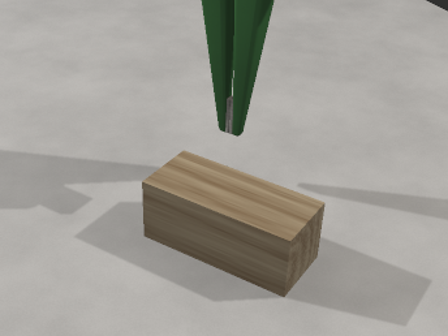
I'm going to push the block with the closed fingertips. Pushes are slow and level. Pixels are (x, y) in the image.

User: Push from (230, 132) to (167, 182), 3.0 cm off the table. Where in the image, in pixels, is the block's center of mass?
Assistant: (231, 219)

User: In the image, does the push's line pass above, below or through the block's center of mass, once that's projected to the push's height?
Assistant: Above it

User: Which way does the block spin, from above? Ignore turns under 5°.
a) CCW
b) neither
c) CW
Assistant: a
